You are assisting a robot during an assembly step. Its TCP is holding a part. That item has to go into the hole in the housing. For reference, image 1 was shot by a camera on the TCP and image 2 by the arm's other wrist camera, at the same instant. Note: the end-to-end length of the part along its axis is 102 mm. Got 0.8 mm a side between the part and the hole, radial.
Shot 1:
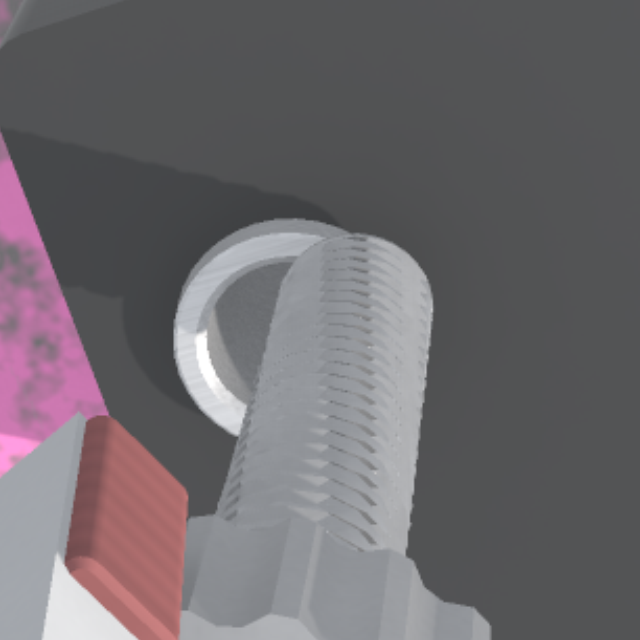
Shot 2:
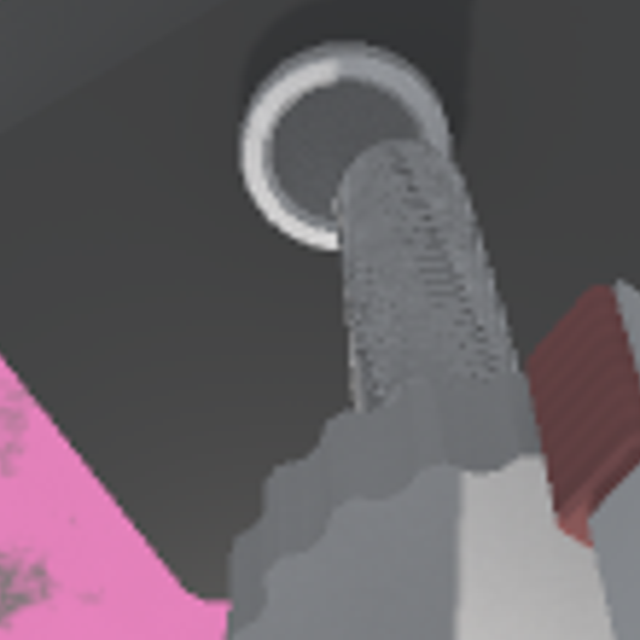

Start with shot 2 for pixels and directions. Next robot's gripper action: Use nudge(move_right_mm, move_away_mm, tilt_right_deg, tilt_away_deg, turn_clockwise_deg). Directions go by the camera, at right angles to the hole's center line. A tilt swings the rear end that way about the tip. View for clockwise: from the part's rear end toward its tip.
nudge(-5.8, -6.1, -1, 4, 0)
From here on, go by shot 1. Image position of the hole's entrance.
[290, 344]
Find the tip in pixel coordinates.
[356, 302]
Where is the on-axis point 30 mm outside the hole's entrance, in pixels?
[278, 473]
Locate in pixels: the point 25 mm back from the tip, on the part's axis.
[337, 399]
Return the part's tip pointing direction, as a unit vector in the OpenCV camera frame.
[0.22, -0.34, 0.92]
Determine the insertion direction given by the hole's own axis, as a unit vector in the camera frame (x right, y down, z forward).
[0.16, -0.36, 0.92]
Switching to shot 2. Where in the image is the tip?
[401, 200]
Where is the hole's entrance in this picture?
[346, 156]
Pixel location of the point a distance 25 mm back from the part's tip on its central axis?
[416, 281]
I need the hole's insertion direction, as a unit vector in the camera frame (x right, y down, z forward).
[-0.05, -0.48, 0.88]
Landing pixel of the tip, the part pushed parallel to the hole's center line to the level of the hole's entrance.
[400, 198]
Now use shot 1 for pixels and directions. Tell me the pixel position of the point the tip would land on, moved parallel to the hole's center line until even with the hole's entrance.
[356, 300]
